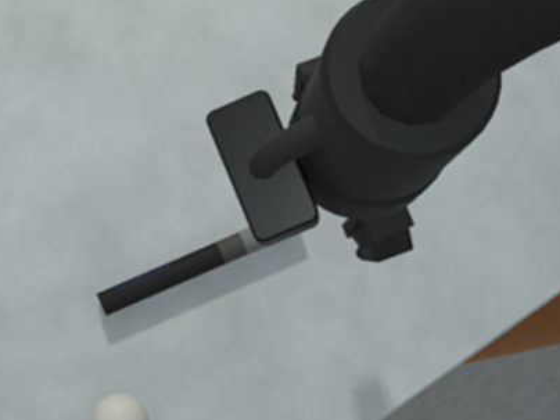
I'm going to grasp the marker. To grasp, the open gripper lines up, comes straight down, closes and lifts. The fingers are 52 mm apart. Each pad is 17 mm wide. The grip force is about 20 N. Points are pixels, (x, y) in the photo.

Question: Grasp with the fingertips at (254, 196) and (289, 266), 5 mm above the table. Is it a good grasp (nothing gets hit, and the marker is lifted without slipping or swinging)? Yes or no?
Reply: Yes
